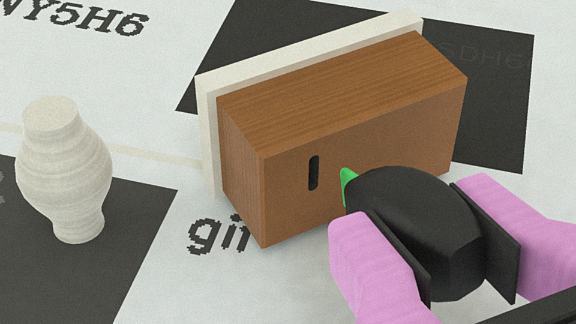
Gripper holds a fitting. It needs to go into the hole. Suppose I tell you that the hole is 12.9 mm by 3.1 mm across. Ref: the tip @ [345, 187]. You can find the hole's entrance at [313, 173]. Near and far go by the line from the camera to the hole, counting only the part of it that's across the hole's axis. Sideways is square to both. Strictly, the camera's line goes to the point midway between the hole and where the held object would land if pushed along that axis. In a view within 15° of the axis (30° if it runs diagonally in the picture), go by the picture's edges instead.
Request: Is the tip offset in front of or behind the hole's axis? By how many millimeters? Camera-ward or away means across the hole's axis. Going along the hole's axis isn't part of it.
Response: 1.6 mm in front
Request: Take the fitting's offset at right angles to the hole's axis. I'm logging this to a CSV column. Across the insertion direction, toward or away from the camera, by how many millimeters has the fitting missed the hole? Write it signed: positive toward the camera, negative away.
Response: 1.6
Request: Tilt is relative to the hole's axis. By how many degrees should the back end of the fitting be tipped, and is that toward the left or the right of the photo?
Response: 12.6°, toward the left.
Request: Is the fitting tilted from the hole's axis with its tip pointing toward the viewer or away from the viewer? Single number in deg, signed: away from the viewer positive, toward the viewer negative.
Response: +9.6
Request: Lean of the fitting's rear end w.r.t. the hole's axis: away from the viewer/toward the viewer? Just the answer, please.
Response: Toward
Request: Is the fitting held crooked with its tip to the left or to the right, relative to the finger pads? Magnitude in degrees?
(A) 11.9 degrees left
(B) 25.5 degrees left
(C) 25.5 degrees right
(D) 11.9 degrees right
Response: A
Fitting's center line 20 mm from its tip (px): [398, 222]
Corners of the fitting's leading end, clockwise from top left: [339, 170], [346, 166], [350, 203], [343, 206]
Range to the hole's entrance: 21.5 cm
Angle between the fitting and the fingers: 12.1 degrees
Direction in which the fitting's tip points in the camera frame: [-0.57, -0.38, 0.73]
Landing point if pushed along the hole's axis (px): [323, 160]
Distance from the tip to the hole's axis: 4.4 mm
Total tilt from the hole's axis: 15.8 degrees
